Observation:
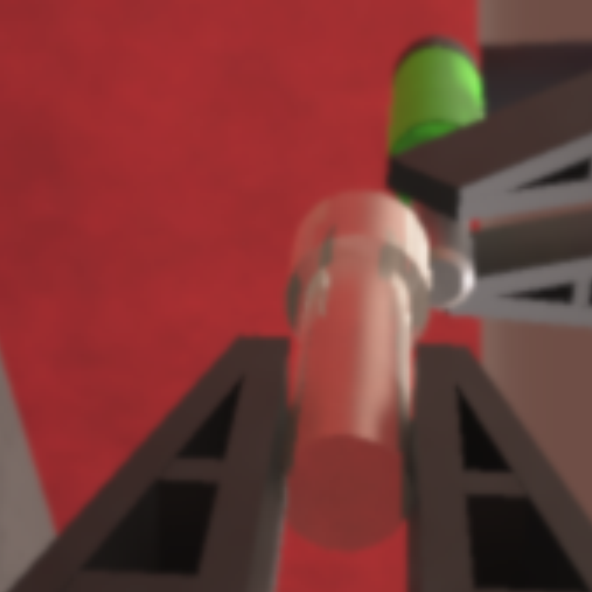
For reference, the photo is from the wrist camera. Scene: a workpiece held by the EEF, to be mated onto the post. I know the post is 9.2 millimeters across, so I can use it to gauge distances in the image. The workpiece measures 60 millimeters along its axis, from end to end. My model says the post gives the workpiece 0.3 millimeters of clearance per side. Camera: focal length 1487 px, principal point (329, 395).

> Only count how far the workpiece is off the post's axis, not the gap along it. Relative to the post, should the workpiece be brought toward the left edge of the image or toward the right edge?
It should be brought toward the right edge.
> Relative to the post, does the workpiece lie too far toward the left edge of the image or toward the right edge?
It lies too far toward the left edge.
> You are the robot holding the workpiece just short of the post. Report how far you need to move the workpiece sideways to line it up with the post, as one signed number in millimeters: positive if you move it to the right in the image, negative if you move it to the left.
+10.5 mm
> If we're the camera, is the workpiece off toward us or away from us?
toward us
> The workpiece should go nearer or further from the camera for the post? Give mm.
Further, 11.3 mm.
